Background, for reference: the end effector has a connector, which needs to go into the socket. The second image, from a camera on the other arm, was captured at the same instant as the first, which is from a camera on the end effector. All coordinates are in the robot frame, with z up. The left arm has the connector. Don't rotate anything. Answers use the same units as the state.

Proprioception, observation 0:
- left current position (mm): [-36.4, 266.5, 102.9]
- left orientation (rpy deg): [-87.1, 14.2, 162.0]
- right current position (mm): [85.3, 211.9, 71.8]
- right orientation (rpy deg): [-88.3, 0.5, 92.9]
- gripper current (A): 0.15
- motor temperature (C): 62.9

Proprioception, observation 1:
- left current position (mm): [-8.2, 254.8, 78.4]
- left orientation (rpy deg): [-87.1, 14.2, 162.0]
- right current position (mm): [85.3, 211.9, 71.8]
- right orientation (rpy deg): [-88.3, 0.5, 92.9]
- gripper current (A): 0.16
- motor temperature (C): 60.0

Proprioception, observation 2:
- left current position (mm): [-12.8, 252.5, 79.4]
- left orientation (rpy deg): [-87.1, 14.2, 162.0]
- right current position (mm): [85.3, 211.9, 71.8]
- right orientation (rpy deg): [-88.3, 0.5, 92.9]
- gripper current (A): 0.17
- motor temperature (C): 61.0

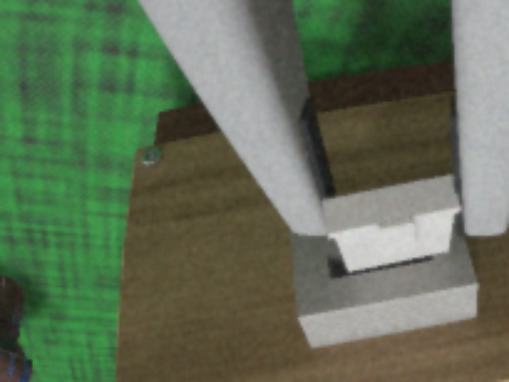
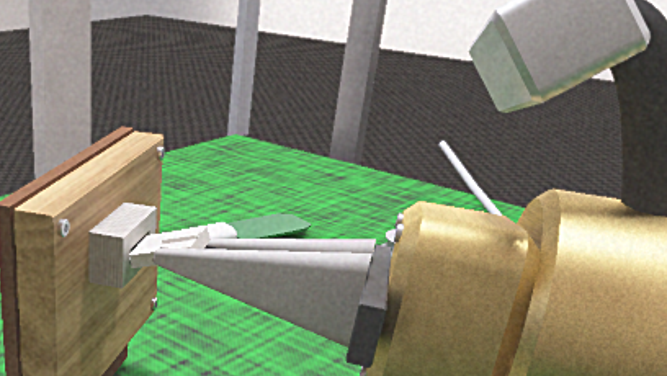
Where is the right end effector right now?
[85.3, 211.9, 71.8]
